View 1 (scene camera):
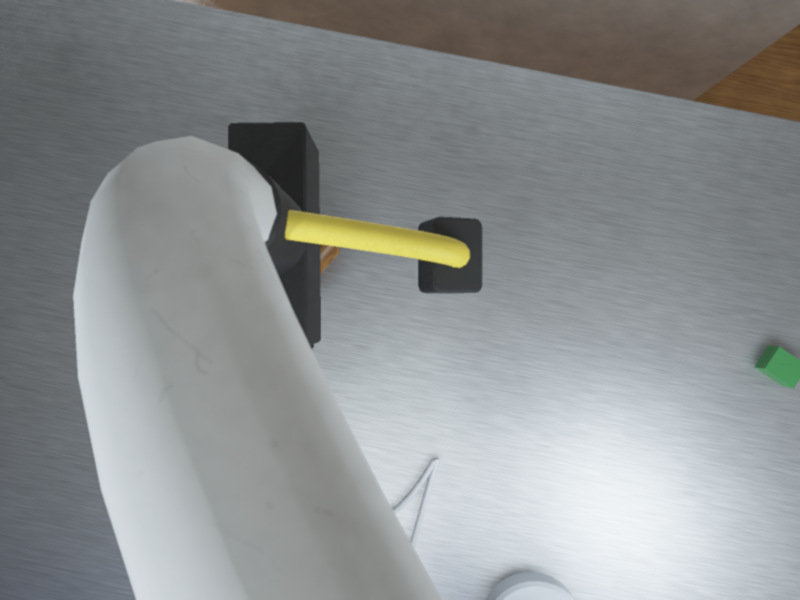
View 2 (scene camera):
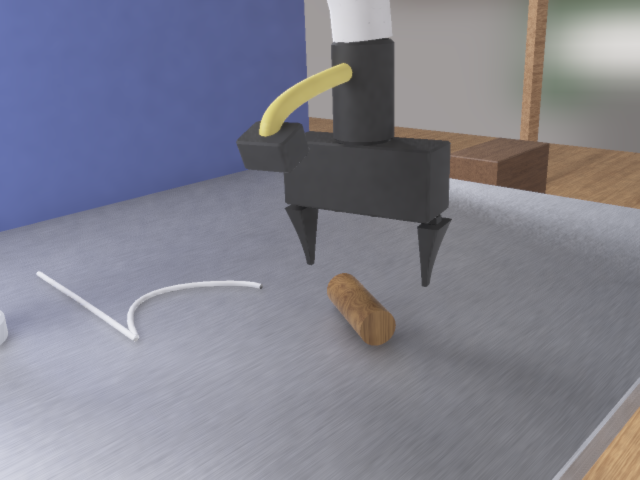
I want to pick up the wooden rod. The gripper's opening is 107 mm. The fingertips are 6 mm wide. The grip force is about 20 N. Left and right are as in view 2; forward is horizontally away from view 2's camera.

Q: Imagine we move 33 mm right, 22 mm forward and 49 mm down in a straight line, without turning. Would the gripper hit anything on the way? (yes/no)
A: yes
